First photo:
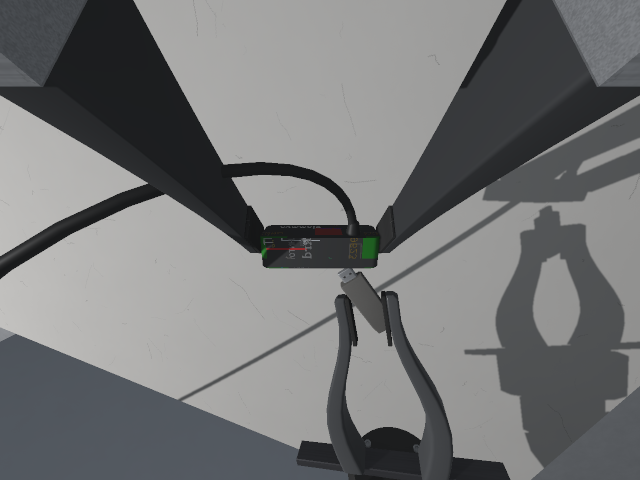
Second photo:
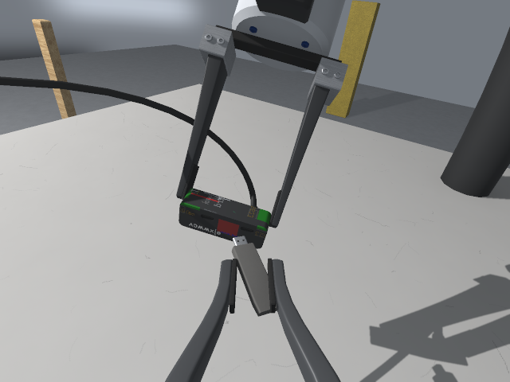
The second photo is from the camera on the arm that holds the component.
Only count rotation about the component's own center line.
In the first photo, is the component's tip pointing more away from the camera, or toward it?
toward
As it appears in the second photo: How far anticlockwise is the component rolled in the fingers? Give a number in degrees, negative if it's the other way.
-14
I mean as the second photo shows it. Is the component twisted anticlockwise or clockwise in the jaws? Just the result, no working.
clockwise
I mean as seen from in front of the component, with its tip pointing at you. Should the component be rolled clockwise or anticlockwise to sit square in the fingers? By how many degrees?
clockwise, 14 degrees
